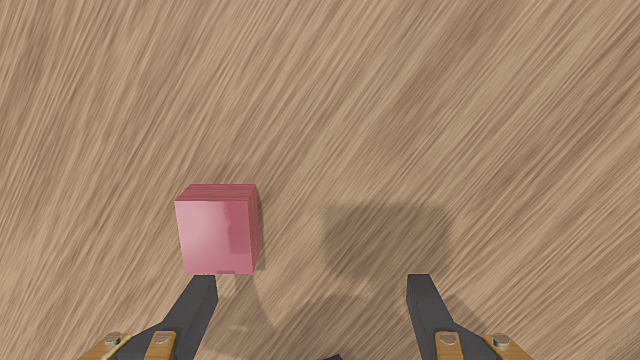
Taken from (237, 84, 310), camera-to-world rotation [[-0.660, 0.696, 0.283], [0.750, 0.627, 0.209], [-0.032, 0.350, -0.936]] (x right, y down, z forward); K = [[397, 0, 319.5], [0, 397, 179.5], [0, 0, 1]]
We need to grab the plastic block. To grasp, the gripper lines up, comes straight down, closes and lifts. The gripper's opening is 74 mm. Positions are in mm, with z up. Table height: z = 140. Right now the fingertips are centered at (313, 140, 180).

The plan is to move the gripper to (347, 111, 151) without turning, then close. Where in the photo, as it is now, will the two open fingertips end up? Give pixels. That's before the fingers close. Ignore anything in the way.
(143, 261) and (299, 260)

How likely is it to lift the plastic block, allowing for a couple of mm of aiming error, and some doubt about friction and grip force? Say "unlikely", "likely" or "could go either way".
likely

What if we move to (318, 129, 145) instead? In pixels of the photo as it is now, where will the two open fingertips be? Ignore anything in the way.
(212, 237) and (369, 236)

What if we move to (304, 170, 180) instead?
(289, 316) and (476, 317)

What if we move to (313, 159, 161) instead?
(263, 287) and (430, 286)

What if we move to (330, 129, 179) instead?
(171, 296) and (355, 296)
